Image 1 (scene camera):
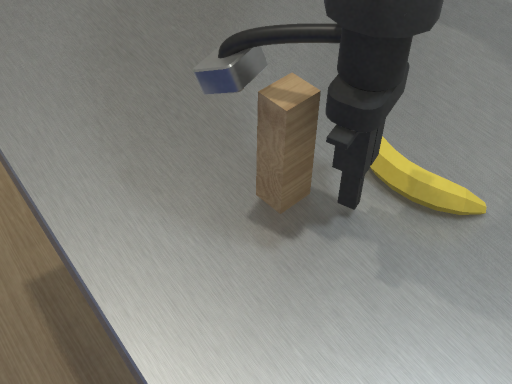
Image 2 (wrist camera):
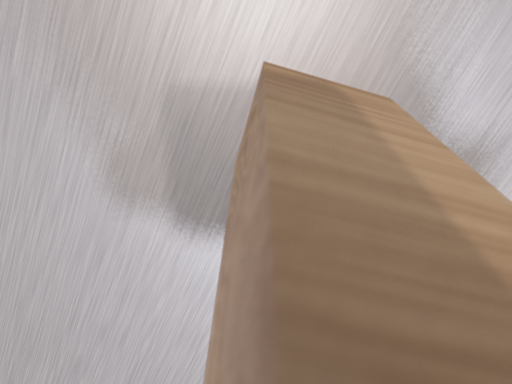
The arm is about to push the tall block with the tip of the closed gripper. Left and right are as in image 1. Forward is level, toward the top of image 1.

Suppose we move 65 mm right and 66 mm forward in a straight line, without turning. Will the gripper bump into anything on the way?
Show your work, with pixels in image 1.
Path of the gripper's tip: (348, 202) to (409, 153)
Height above the table: 10 mm to 10 mm
After 37 mm, a finger hits the banana at (384, 178).
Answer: Yes.
